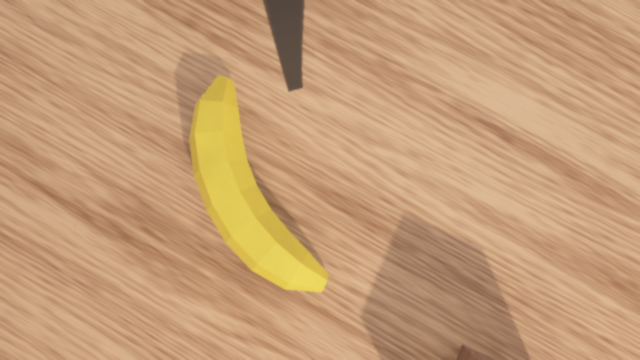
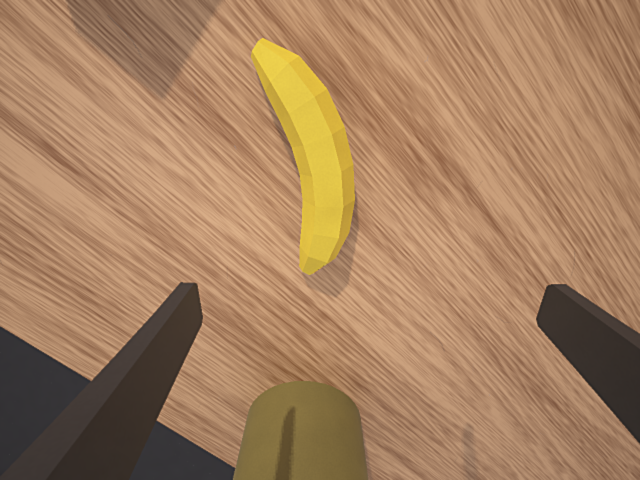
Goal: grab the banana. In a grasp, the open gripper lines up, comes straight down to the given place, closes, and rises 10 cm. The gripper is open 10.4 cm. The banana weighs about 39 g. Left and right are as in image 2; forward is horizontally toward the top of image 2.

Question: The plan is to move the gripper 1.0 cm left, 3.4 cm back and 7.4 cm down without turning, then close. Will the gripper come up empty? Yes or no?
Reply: Yes

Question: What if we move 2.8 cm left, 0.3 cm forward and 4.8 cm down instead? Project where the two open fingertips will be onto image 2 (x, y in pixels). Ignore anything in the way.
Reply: [171, 231] and [411, 232]

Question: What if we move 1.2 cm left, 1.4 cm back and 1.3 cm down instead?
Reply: [184, 312] and [473, 313]

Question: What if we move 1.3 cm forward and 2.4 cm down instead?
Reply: [217, 232] and [509, 233]

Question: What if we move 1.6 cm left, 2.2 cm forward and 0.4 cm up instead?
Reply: [126, 240] and [513, 242]
